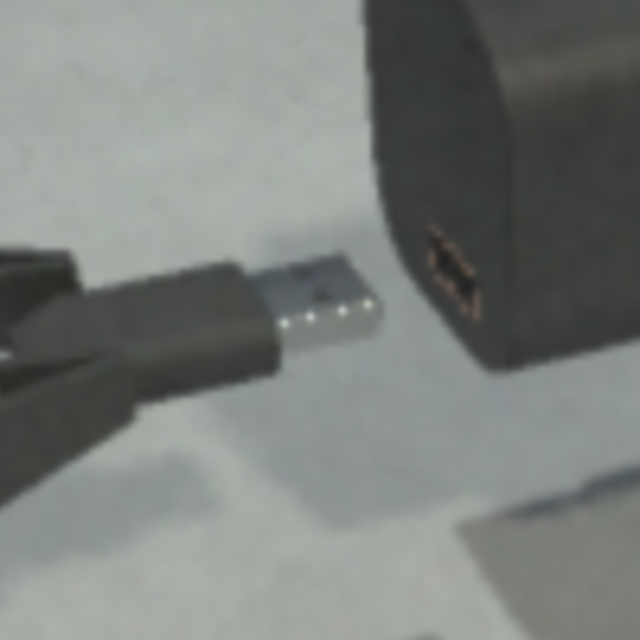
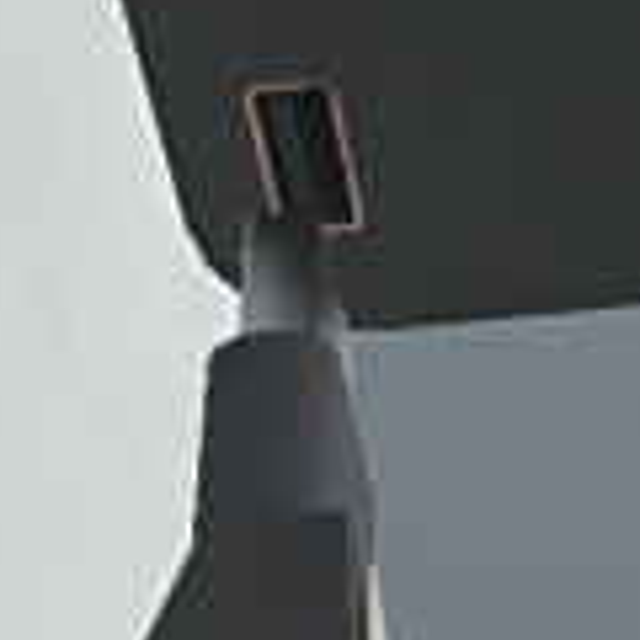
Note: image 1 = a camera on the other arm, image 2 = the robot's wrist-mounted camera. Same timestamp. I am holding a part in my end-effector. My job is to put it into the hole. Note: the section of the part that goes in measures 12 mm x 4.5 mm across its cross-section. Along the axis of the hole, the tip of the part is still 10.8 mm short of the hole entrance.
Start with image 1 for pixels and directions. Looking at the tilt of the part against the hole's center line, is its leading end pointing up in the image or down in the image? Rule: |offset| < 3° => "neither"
neither
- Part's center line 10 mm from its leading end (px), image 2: (293, 400)
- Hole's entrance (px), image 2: (305, 159)
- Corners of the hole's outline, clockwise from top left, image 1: (432, 228), (473, 277), (475, 317), (434, 267)
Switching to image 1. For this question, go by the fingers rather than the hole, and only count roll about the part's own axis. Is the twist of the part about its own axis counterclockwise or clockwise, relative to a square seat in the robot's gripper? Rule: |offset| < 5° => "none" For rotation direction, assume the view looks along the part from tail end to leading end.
none
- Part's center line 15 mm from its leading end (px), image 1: (231, 321)
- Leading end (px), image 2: (299, 278)
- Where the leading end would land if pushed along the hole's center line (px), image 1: (453, 272)
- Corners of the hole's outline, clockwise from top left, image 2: (249, 92), (327, 83), (358, 223), (284, 231)
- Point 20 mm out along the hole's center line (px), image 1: (282, 310)
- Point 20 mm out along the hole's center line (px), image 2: (294, 390)
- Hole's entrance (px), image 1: (453, 272)
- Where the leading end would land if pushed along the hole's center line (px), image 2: (305, 159)
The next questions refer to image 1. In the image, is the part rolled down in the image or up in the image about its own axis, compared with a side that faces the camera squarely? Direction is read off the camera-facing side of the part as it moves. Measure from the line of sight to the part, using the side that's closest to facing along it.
Down
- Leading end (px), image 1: (362, 292)
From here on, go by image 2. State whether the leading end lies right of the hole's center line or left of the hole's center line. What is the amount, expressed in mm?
0.0 mm
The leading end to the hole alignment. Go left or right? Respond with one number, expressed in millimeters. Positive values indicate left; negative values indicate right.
0.0
